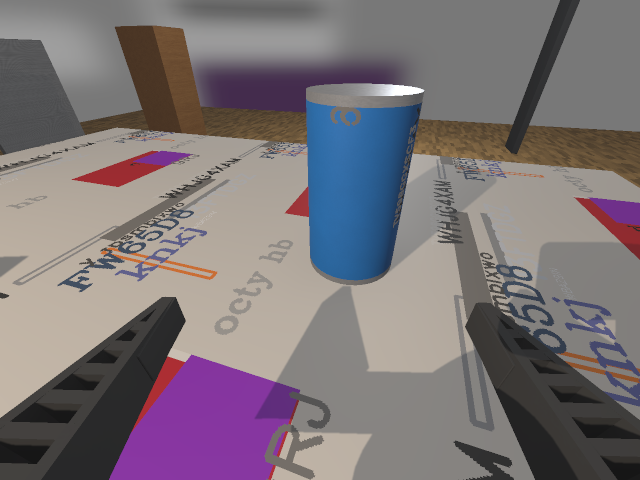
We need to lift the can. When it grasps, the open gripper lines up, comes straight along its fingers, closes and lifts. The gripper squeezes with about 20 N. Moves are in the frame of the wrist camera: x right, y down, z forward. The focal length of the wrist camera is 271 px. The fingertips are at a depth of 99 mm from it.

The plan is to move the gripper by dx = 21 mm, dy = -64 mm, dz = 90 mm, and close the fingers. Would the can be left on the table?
No.

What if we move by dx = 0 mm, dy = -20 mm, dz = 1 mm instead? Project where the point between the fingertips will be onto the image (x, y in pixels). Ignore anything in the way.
(324, 258)

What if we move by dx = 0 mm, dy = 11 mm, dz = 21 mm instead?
(323, 324)

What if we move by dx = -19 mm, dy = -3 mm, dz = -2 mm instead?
(272, 305)

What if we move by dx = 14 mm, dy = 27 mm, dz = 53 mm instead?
(347, 335)

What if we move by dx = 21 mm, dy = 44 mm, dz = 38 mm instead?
(364, 378)

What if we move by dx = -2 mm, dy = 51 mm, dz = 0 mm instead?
(318, 451)

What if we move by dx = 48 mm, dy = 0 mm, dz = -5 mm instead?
(465, 316)

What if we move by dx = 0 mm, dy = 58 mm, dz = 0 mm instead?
(324, 470)
